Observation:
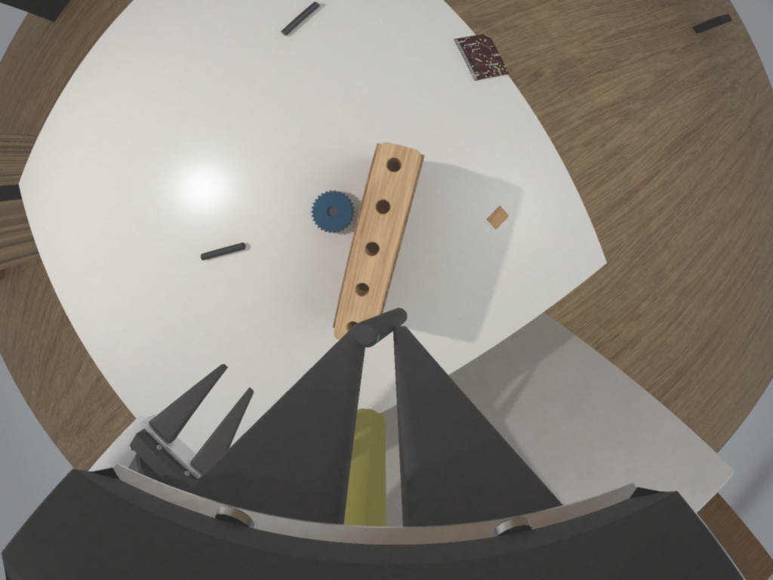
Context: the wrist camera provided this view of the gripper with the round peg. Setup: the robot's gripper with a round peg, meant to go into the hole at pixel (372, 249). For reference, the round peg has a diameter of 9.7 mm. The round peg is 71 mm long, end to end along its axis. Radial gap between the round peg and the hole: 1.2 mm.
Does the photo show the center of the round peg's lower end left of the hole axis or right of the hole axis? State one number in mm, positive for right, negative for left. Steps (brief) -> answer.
Tip at (399, 316), hole at (372, 249)
Gap along the axis ≈ 87.1 mm
Pushed straight in, it lands at (394, 281)
Its miss has a component of 22.5 px right
Scale that way ≈ 1.19 px/mm
Offset = 22.5 / 1.19 = 18.9 mm
Final answer: 18.9

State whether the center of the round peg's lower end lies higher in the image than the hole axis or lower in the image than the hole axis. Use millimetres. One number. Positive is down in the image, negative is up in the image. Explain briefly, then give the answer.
Tip at (399, 316), hole at (372, 249)
Gap along the axis ≈ 87.1 mm
Pushed straight in, it lands at (394, 281)
Its miss has a component of 32.1 px down in the image
Scale that way ≈ 1.17 px/mm
Offset = 32.1 / 1.17 = 27.4 mm
Final answer: 27.4

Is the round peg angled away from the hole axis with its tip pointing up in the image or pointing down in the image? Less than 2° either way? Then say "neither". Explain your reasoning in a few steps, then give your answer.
Tip at (399, 316)
50 mm back along its center line: (378, 327)
If it were straight, that would be at (404, 356)
The difference has a component of 26.3 px up in the image
At about 2.16 px/mm, that's 26.3 / 2.16 = 12.2 mm
Its rear end leans asin(12.2 / 50) = 14° that way, so its tip points down in the image
Final answer: Down

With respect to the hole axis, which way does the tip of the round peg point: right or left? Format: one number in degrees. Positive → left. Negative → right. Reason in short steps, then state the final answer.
Tip at (399, 316)
50 mm back along its center line: (378, 327)
If it were straight, that would be at (404, 356)
The difference has a component of 25.6 px left
At about 2.39 px/mm, that's 25.6 / 2.39 = 10.7 mm
Its rear end leans asin(10.7 / 50) = 12° that way, so its tip points right
Final answer: -12

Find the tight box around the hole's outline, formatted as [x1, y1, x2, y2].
[365, 242, 379, 256]

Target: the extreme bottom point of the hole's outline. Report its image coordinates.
(372, 256)

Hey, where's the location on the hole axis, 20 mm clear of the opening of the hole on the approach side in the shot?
(371, 252)

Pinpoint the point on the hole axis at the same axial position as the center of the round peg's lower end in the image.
(365, 269)
